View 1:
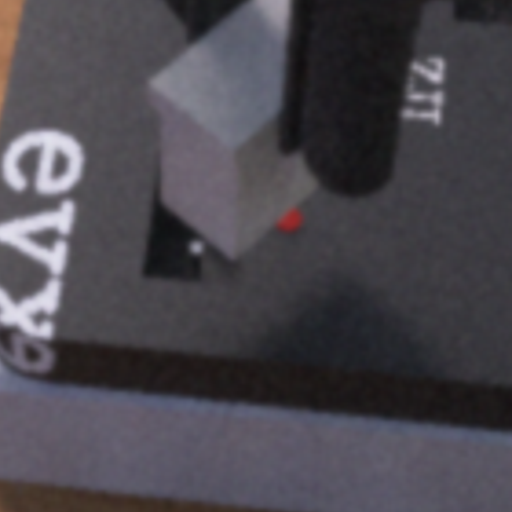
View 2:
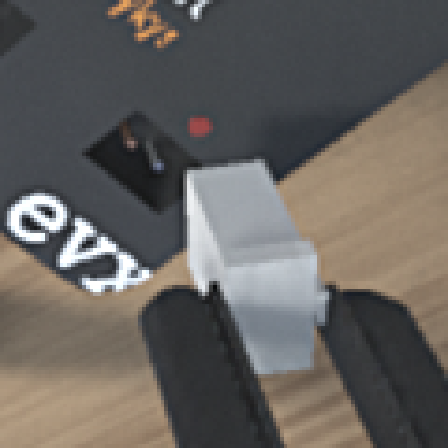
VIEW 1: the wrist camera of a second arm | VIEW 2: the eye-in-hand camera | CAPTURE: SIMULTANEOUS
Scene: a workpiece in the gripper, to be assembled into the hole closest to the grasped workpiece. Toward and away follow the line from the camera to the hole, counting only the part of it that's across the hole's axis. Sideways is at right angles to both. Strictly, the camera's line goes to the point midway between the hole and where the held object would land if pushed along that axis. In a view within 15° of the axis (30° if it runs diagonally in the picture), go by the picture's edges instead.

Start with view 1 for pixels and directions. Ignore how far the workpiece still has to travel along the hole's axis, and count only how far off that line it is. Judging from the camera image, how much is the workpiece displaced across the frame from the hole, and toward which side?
3.8 mm toward the right

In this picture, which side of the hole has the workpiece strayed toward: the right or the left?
It has strayed toward the right.

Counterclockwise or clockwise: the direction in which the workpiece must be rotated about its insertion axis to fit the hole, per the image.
counterclockwise

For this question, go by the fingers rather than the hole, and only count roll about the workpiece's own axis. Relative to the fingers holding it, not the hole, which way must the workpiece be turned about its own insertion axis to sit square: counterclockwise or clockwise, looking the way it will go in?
Clockwise

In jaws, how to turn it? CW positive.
+12°

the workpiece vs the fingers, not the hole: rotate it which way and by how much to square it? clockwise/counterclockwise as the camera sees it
clockwise, 12°

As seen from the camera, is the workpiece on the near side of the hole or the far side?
near

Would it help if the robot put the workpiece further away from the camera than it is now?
Yes

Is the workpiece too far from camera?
No
